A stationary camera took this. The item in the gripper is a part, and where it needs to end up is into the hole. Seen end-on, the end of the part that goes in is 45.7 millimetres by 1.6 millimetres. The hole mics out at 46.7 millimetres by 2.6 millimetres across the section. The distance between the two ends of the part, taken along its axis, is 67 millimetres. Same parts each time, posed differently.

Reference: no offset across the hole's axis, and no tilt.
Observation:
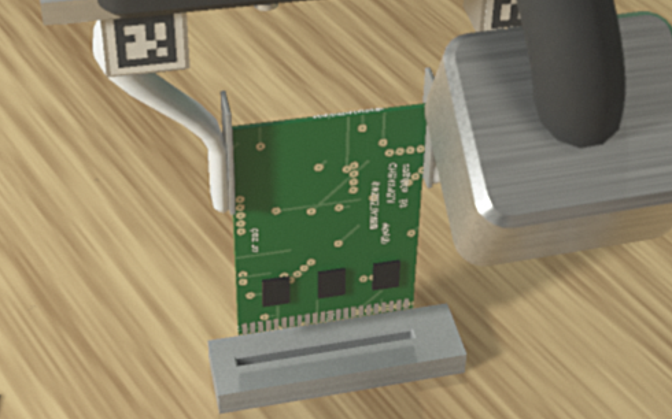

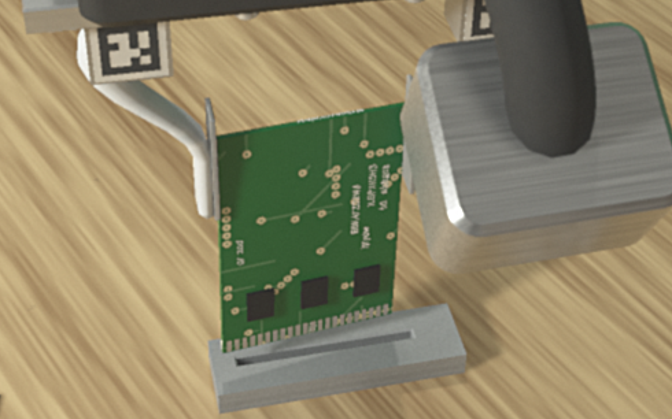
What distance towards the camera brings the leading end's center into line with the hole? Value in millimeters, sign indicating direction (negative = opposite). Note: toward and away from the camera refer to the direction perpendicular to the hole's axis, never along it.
-1
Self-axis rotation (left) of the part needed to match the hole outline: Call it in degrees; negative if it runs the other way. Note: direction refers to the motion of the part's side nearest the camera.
8
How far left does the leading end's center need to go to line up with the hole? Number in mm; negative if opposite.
-5
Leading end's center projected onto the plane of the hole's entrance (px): (308, 350)

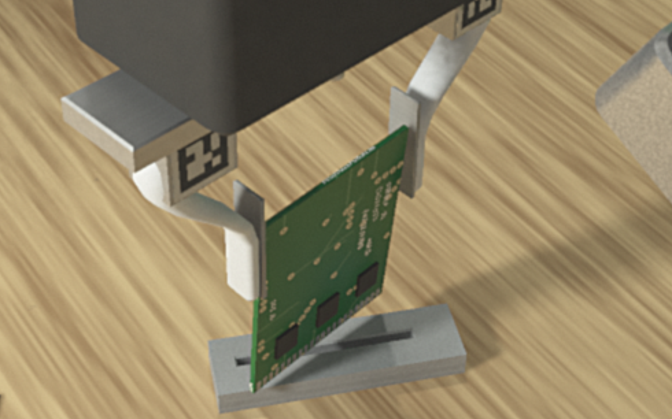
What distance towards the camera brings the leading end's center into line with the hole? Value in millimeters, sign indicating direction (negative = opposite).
-1
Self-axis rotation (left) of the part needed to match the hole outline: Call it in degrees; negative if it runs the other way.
32
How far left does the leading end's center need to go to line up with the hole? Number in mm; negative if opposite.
-2
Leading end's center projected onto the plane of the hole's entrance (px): (317, 350)

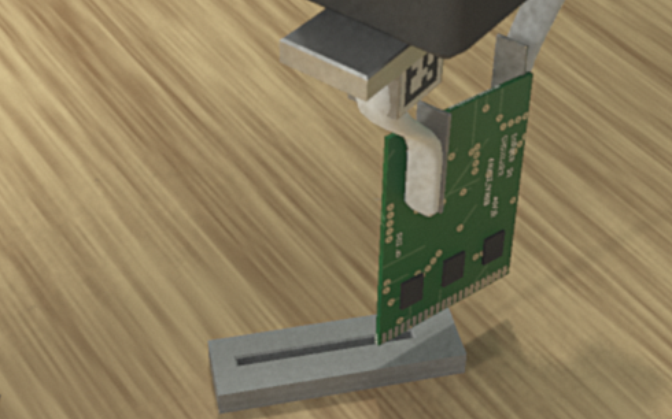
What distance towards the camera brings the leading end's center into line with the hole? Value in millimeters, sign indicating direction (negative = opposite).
11
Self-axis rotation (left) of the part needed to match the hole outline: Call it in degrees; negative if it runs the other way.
25
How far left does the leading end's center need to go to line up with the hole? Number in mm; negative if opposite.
30
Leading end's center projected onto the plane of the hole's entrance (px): (442, 323)
